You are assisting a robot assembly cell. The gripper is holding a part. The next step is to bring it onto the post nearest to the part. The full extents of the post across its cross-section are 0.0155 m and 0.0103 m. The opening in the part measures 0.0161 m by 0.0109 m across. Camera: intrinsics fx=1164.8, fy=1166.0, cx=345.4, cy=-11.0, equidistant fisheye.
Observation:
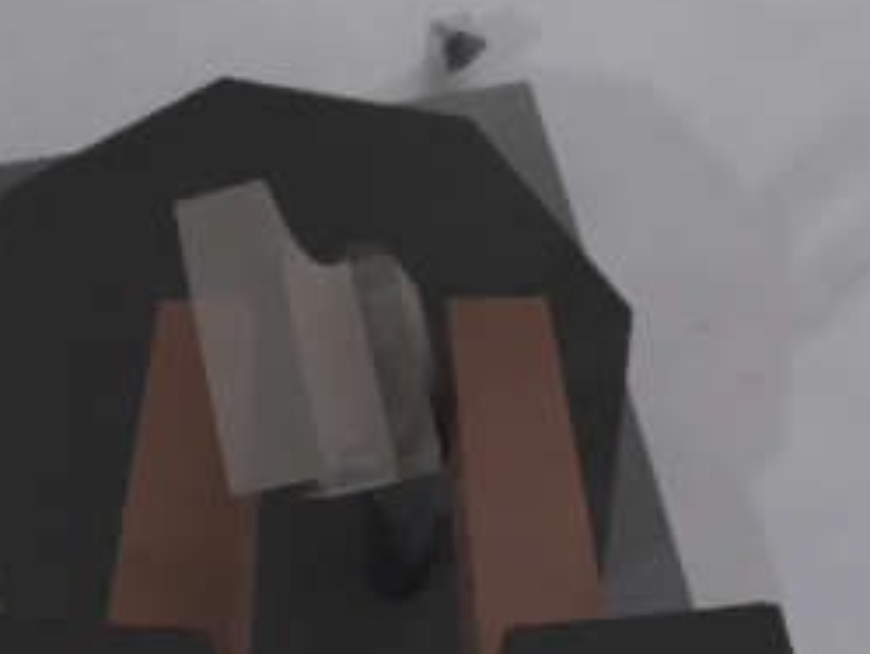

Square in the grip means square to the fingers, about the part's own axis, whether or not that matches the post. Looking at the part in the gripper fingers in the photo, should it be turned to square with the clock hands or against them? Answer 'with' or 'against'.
with

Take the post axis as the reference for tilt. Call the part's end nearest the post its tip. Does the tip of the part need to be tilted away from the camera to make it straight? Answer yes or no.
no

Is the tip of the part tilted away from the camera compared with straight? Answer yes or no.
yes

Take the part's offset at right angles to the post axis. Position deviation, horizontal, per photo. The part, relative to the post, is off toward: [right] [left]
Left

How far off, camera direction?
0.9 mm too close to the camera.

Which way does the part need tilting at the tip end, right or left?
Left
